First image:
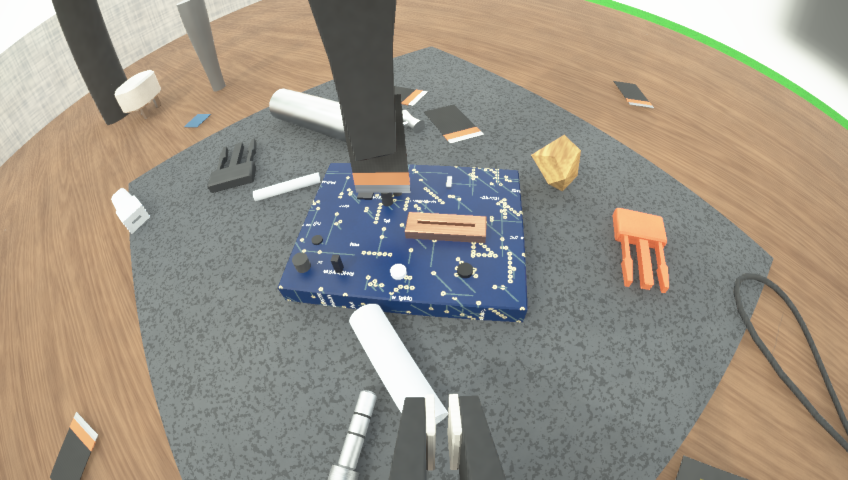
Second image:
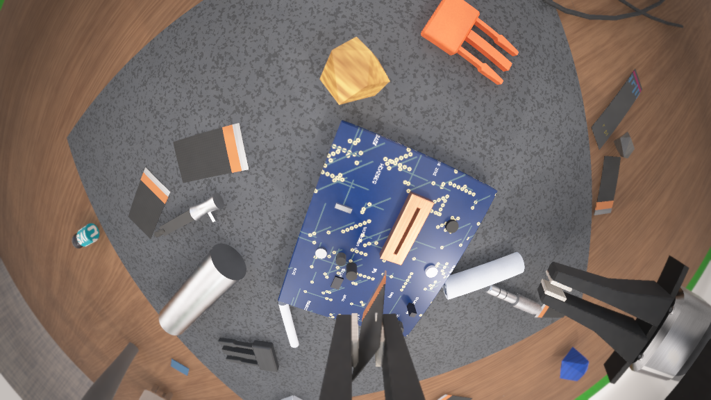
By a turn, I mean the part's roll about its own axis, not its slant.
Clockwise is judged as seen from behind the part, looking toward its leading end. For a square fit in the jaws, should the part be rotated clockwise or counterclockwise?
Counterclockwise

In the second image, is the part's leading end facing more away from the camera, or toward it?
Away

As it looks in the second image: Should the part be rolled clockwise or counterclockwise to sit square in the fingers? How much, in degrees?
22 degrees counterclockwise

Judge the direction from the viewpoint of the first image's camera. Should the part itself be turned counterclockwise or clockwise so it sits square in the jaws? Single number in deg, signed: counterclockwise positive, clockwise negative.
+22
